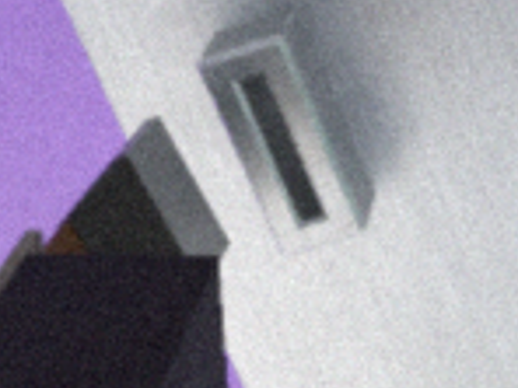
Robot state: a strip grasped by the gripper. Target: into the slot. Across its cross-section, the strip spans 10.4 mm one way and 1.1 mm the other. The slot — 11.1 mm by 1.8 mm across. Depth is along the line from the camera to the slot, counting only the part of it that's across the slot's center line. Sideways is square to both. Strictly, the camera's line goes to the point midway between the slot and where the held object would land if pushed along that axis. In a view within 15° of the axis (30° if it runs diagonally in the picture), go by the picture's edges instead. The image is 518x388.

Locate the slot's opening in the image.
(281, 151)
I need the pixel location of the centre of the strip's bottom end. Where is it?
(188, 181)
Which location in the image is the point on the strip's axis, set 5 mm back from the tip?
(150, 235)
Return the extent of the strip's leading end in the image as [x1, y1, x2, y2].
[145, 114, 231, 247]
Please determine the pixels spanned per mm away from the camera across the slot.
13.5
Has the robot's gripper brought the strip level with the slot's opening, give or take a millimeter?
Yes
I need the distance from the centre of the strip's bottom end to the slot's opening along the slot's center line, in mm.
0.3
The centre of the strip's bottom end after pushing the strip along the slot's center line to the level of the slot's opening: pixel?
(190, 178)
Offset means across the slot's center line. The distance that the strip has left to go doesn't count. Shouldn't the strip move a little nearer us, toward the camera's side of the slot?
Yes
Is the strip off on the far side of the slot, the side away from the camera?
Yes
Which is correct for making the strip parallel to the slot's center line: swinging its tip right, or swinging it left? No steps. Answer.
Left
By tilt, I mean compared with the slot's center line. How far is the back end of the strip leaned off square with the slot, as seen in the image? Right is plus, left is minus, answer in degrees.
-6°
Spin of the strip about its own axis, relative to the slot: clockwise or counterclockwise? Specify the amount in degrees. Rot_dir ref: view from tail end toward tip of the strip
5° counterclockwise
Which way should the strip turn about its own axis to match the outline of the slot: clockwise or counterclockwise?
Clockwise
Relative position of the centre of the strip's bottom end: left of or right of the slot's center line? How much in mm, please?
4.7 mm left
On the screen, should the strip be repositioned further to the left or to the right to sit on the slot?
It should be repositioned further to the right.
